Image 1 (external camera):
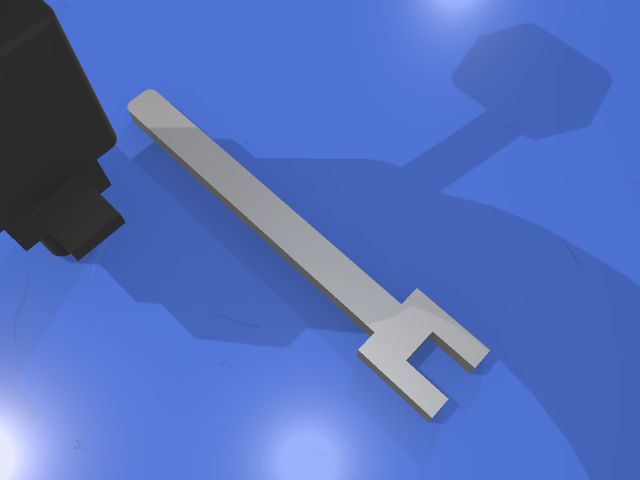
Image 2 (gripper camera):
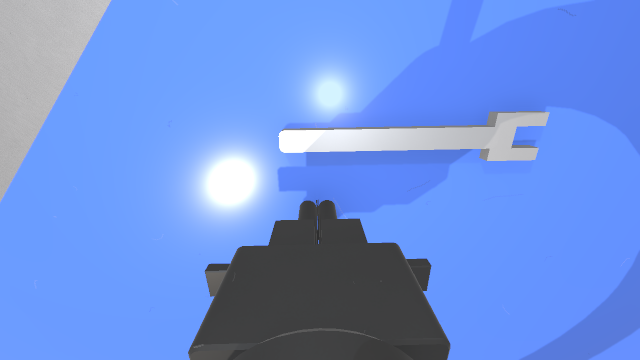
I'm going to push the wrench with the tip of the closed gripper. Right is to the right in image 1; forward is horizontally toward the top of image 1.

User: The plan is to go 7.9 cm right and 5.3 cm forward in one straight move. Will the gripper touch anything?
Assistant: Yes
